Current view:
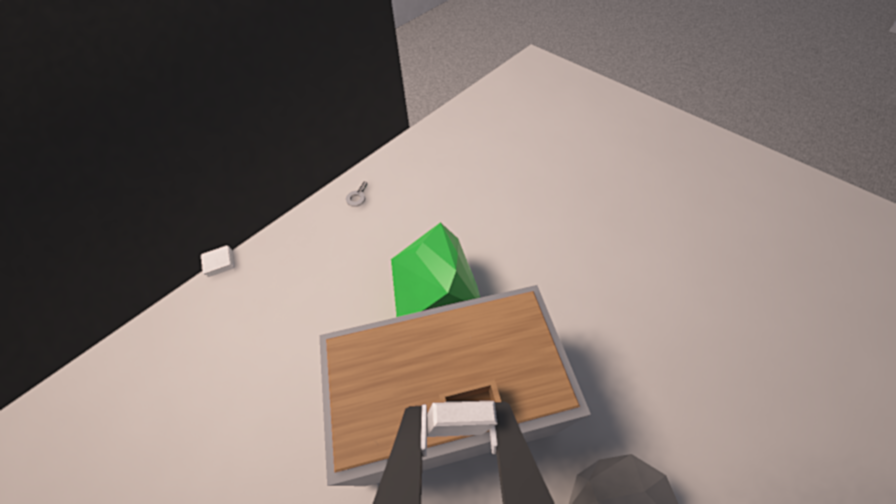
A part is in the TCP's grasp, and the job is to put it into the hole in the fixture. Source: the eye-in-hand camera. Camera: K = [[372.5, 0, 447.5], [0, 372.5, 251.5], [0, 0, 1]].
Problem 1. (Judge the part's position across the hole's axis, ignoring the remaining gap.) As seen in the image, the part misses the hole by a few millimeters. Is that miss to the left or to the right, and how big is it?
To the left, 6.6 mm
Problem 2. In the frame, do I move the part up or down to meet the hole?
up
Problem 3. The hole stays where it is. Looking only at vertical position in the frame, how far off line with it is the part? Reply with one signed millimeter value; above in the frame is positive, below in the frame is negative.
-12.8 mm
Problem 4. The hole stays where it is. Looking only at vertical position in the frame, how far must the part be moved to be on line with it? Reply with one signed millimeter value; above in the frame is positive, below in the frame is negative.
+12.8 mm
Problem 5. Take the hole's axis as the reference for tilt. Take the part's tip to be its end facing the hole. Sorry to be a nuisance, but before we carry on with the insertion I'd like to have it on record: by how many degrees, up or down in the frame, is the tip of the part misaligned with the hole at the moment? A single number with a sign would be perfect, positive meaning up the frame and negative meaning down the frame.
-2°
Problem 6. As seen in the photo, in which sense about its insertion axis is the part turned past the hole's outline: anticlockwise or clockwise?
clockwise
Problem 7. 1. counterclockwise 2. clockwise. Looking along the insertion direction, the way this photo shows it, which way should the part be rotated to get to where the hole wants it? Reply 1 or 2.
1
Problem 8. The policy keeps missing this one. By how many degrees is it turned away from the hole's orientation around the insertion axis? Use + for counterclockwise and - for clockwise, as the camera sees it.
-10°
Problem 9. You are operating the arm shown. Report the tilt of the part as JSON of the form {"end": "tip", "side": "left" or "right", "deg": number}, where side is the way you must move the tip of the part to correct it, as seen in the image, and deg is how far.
{"end": "tip", "side": "right", "deg": 11}
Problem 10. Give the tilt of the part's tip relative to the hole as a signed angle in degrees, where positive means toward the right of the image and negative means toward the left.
-11°
